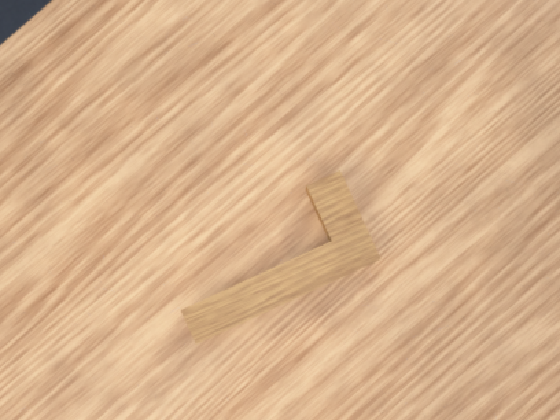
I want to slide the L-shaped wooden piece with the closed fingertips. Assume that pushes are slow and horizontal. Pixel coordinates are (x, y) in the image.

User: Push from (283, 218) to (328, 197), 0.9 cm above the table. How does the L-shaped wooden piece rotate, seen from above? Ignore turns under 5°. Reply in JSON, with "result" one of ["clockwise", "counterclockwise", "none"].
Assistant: {"result": "clockwise"}
